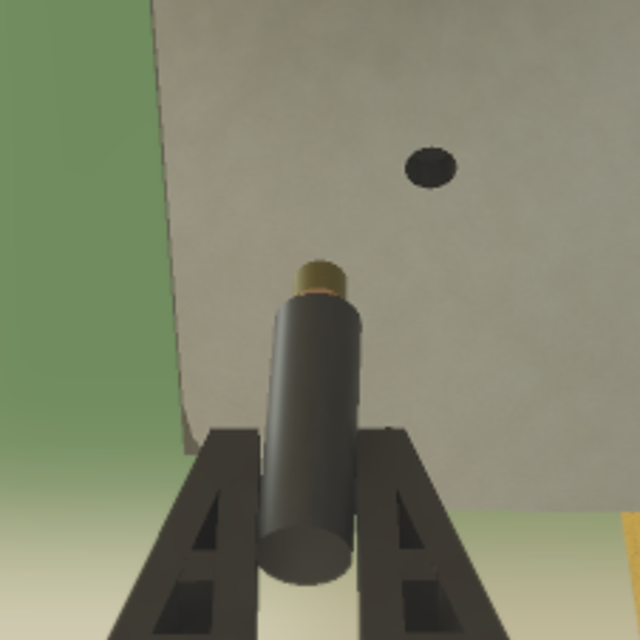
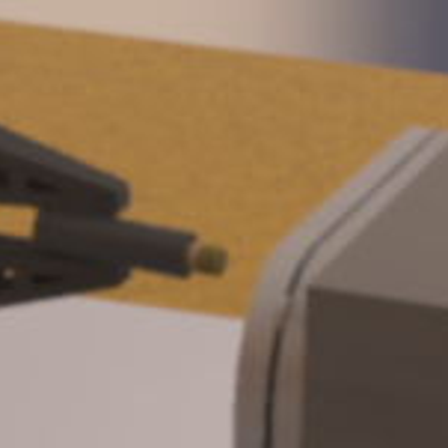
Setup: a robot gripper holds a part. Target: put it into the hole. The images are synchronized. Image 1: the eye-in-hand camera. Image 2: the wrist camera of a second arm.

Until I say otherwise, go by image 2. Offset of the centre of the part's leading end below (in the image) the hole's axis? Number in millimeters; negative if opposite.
-8.6
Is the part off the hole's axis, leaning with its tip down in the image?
Yes
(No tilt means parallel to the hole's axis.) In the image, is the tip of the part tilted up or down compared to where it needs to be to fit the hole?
down
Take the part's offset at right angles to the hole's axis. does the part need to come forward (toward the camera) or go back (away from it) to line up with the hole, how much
back, 6.1 mm
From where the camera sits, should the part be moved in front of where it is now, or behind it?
behind
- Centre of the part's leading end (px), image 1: [320, 278]
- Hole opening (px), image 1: [430, 168]
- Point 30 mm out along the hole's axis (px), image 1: [442, 395]
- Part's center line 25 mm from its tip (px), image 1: [306, 507]
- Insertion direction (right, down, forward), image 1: [0.00, -0.71, 0.70]
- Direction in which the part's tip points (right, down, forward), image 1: [0.03, -0.74, 0.68]
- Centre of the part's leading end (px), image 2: [222, 262]
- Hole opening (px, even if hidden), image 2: [342, 338]
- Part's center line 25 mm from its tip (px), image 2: [71, 232]
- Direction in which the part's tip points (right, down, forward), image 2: [0.96, 0.21, -0.17]
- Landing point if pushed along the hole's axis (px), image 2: [339, 280]
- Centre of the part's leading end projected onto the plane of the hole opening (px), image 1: [323, 144]
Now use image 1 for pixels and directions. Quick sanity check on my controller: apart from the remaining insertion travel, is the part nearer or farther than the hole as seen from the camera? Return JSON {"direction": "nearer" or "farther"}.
{"direction": "nearer"}
